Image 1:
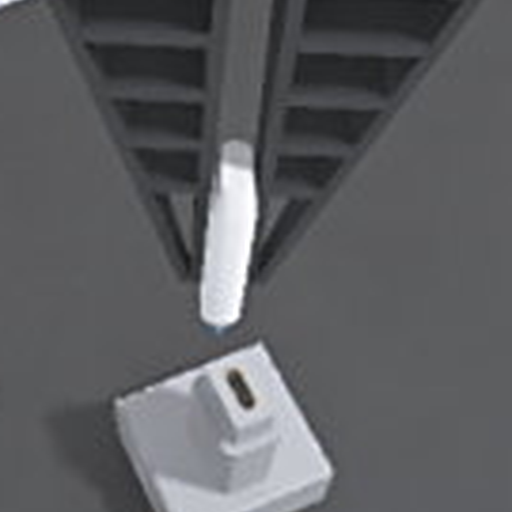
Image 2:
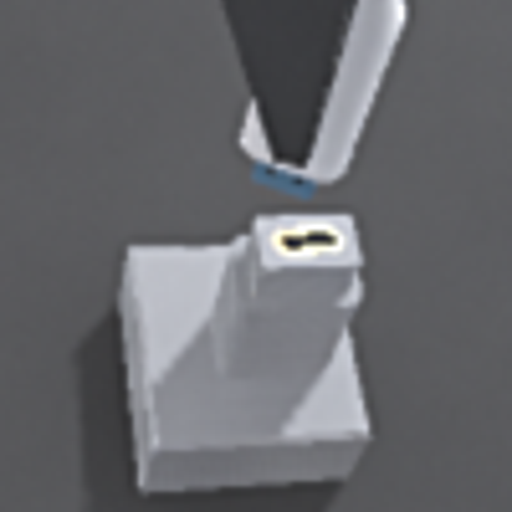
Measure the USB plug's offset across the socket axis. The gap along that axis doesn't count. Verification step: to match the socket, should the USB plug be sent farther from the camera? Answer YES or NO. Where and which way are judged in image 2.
YES
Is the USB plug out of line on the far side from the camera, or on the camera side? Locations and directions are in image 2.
On the camera side, 5.7 mm.
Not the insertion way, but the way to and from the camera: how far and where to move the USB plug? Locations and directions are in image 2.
5.7 mm farther from the camera
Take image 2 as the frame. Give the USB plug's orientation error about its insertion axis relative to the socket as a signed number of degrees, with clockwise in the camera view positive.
26.0°
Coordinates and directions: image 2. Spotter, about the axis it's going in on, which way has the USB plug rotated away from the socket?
Clockwise
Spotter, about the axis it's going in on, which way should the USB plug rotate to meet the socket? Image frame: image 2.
Counterclockwise
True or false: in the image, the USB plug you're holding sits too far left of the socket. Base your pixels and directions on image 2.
True
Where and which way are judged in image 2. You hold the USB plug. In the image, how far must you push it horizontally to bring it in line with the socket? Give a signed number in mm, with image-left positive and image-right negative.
-5.7 mm
